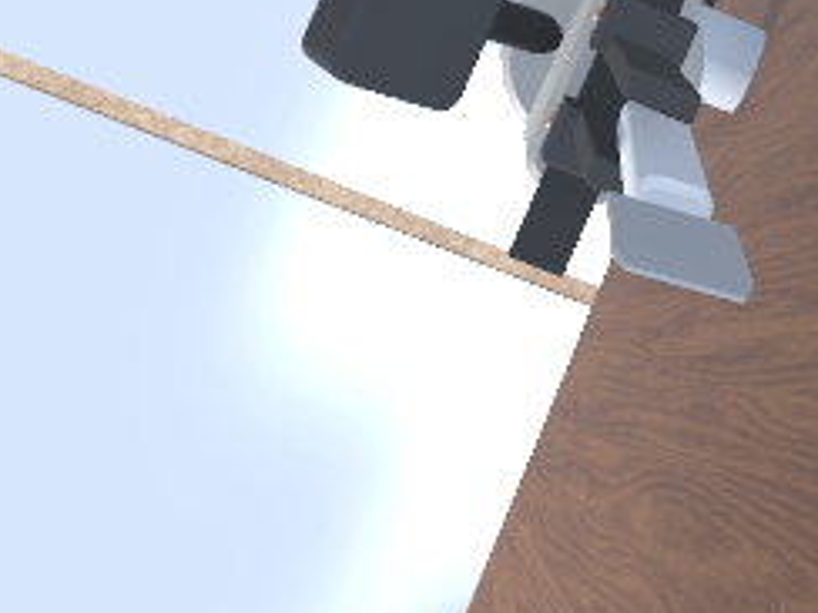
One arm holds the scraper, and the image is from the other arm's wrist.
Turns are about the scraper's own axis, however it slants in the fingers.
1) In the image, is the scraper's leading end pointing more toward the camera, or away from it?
toward
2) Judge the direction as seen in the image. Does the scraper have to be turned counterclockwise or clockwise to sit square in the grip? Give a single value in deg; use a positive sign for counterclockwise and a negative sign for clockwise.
-6
